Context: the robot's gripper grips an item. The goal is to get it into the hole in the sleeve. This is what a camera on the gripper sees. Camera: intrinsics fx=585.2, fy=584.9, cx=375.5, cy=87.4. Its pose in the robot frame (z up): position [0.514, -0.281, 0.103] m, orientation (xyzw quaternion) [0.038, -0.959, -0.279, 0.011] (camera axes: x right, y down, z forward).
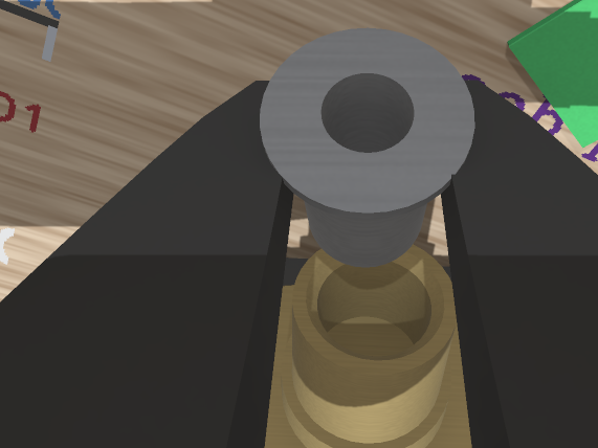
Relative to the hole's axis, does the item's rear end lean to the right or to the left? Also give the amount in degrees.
1° left

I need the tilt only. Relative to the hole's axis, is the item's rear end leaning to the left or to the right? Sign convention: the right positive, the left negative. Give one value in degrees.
-1

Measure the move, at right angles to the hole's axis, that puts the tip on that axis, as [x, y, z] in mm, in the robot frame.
[-2.9, 0.0, 6.2]

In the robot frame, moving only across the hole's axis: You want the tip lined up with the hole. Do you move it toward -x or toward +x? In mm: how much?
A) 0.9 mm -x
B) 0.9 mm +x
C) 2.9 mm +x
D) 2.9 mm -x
D

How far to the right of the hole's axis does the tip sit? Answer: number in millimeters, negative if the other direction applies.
-3.4

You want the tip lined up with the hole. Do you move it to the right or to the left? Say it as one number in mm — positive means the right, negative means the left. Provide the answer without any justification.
3.4

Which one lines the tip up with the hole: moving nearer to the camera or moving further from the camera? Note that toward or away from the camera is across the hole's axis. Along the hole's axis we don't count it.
Nearer

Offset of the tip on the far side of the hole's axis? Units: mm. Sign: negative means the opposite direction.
6.0

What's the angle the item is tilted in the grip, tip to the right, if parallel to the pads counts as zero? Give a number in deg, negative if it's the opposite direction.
-1

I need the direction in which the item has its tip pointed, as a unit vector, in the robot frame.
[-0.05, 0.91, -0.41]

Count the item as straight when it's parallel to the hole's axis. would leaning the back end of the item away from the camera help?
yes

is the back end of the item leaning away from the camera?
no

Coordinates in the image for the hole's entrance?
(375, 296)

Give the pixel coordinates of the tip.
(365, 209)

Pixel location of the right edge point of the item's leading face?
(423, 215)

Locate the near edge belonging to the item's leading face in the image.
(359, 267)

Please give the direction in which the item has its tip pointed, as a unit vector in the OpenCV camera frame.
[-0.02, 0.55, 0.83]

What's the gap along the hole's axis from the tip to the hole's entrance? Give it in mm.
14.8 mm

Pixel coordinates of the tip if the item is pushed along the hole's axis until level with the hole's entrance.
(360, 267)
